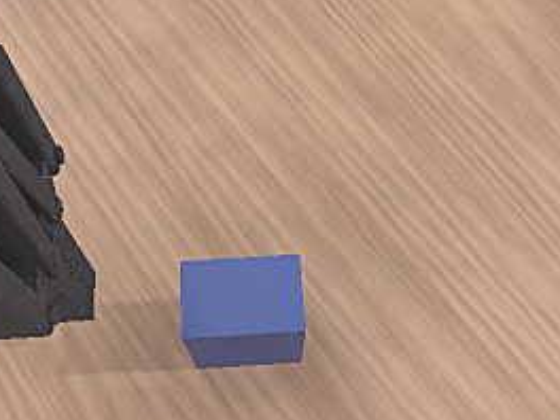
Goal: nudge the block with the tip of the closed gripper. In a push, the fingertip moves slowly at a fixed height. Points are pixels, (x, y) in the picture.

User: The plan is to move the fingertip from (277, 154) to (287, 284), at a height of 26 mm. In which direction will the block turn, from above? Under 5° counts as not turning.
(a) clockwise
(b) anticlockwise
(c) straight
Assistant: a
